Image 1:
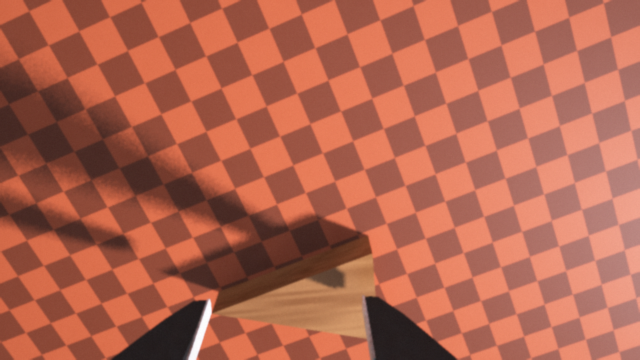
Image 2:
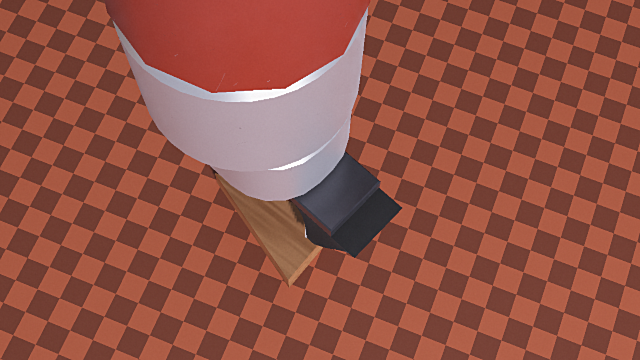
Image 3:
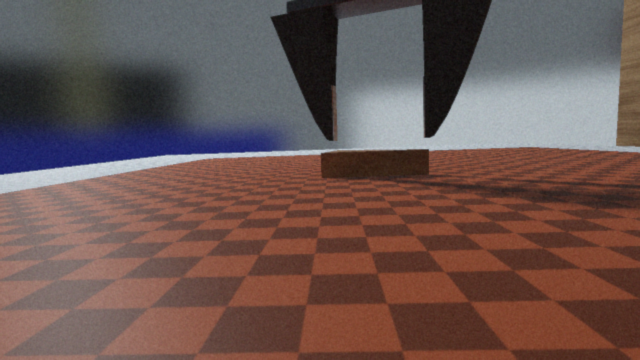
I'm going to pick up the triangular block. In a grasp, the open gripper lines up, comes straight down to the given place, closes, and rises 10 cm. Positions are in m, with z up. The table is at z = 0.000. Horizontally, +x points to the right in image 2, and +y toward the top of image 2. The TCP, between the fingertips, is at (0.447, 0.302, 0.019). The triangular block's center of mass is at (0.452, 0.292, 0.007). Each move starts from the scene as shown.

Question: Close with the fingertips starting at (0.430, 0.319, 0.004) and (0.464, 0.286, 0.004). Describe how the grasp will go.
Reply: A finger hits the triangular block on the way in.

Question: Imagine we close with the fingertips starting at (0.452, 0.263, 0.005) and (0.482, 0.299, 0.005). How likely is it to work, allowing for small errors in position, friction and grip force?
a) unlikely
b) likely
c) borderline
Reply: c

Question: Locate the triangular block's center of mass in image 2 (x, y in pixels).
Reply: (280, 228)

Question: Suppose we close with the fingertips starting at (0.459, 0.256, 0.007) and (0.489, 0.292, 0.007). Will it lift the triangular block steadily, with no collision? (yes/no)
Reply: no

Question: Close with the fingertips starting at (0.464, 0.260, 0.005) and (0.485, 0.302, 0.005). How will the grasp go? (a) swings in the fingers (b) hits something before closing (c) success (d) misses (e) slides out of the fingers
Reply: d

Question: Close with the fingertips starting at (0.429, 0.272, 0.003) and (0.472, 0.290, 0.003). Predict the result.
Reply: A finger hits the triangular block on the way in.

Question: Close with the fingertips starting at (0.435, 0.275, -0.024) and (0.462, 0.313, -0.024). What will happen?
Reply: A finger hits the table on the way in.

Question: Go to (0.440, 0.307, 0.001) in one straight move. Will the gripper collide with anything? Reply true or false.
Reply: true
